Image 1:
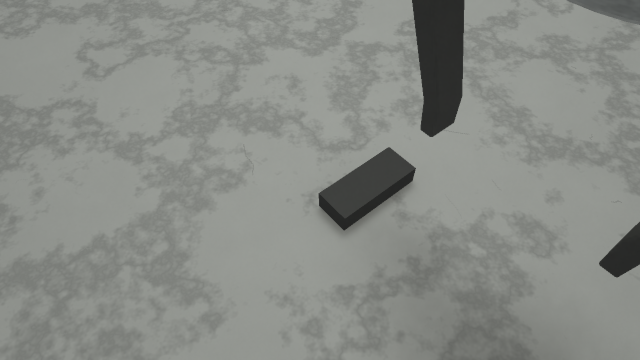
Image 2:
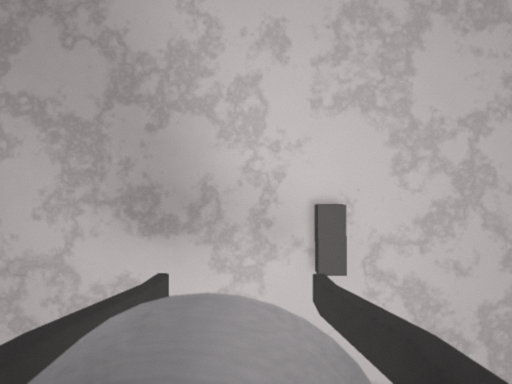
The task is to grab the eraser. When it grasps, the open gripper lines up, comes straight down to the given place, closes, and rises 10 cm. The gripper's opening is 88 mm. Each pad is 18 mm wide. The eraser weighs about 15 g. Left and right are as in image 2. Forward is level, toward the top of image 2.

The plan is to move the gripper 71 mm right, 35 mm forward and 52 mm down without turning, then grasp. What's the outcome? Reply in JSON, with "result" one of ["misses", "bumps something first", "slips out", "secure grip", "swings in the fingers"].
{"result": "misses"}

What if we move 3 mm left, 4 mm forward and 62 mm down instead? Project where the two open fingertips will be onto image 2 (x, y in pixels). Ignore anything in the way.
(190, 254) and (292, 254)

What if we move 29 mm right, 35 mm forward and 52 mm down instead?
(226, 220) and (334, 220)

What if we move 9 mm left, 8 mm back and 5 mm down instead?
(157, 296) and (295, 296)

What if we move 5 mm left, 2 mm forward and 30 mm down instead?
(176, 269) and (296, 269)
